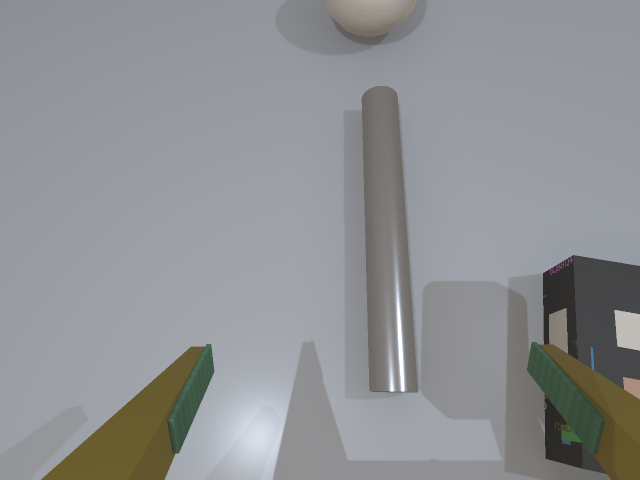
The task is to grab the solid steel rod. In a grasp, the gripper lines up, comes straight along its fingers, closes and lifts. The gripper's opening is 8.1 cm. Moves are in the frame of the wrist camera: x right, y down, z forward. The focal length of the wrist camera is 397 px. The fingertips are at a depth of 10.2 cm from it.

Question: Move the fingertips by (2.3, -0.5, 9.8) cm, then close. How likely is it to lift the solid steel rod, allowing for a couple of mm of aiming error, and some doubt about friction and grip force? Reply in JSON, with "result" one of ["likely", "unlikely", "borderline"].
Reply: {"result": "borderline"}

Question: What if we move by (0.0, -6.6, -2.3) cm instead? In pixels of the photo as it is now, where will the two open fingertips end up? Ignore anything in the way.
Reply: (181, 64) and (591, 55)

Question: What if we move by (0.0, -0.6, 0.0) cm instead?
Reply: (213, 336) and (528, 334)
